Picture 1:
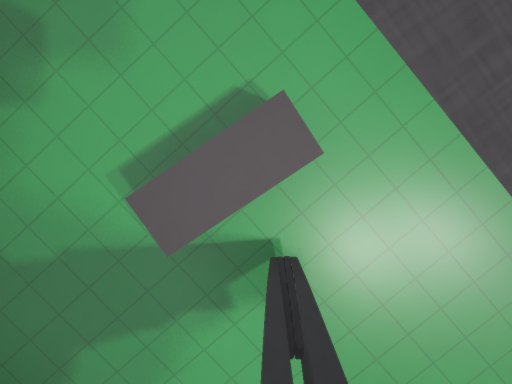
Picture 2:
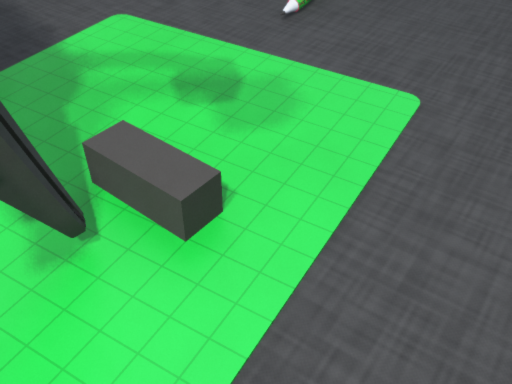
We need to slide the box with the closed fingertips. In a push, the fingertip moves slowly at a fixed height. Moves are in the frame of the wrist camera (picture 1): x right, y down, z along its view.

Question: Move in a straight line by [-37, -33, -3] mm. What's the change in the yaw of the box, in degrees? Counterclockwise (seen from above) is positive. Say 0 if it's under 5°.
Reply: -37
